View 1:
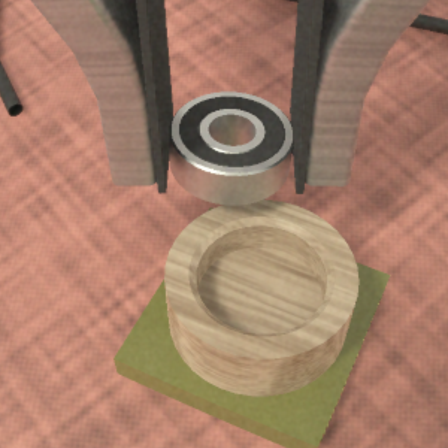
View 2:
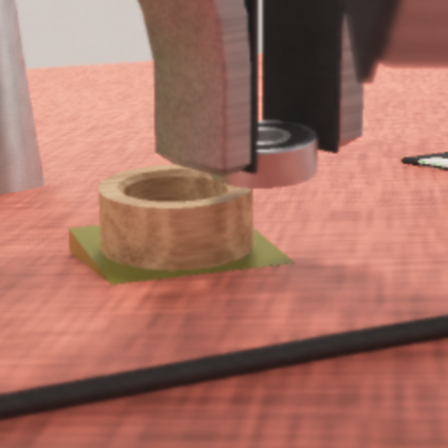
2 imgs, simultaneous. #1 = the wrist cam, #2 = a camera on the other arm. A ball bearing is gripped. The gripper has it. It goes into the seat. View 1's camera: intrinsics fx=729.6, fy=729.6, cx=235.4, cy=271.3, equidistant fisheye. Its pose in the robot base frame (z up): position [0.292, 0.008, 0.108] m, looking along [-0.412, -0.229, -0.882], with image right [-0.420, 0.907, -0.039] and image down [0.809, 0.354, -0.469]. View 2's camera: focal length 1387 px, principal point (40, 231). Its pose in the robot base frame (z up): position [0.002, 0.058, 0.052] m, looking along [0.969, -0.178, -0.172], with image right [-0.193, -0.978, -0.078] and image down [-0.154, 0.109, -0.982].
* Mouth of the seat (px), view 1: (262, 273)
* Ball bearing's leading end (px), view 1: (229, 160)
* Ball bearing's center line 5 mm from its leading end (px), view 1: (231, 137)
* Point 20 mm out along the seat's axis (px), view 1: (270, 180)
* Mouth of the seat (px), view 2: (175, 185)
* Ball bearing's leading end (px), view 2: (263, 170)
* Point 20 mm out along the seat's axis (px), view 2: (173, 79)
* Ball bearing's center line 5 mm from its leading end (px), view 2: (262, 143)
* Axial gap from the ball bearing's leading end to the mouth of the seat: 5.1 mm
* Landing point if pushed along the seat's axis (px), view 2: (263, 198)
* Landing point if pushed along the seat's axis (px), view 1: (229, 183)
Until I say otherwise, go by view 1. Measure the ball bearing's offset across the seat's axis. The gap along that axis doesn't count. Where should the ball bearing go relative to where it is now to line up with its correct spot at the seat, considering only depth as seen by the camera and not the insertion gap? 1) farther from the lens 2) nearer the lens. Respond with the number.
2
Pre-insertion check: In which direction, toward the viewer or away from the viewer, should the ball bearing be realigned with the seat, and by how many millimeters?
Toward the viewer, 17.5 mm
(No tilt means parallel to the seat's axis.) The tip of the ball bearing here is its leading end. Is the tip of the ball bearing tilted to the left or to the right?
The tip is tilted to the left.
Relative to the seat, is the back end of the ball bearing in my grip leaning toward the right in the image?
Yes
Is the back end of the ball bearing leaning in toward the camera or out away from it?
away
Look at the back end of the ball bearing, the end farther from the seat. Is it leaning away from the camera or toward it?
Away
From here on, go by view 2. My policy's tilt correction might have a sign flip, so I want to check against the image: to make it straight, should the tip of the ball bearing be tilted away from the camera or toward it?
The tip should be tilted toward the camera.
